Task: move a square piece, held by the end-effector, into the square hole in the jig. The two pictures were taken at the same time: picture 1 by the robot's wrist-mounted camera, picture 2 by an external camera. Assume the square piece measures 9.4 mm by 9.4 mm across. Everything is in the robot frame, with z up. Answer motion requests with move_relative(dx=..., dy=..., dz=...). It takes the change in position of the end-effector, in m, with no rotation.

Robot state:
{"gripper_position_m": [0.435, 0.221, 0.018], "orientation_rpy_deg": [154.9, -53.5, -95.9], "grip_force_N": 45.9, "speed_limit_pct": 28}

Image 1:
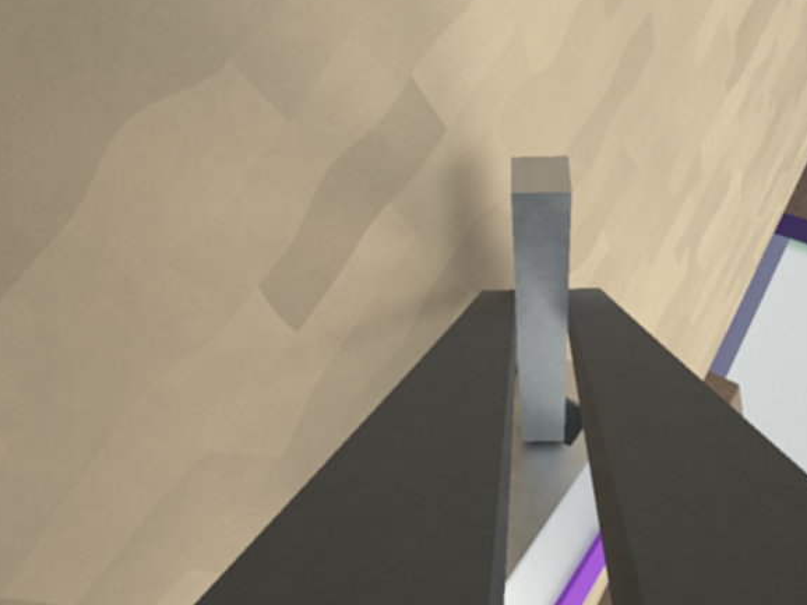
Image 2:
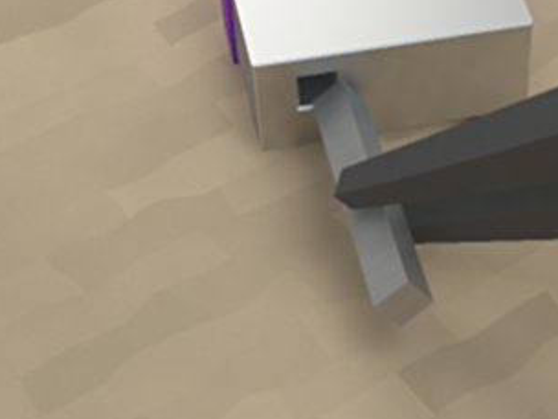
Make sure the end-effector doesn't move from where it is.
move_relative(dx=0.000, dy=0.000, dz=0.000)

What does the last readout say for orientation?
[154.9, -53.5, -95.9]
